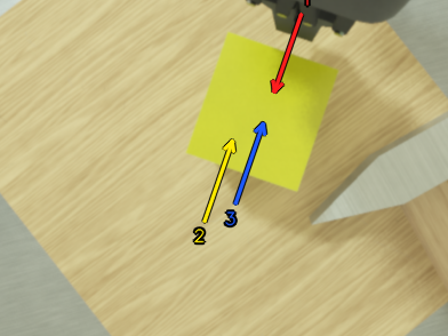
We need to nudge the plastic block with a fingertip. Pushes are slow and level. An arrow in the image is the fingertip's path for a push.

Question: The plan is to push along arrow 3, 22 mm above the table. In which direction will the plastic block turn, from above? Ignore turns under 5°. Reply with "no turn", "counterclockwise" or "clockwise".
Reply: no turn
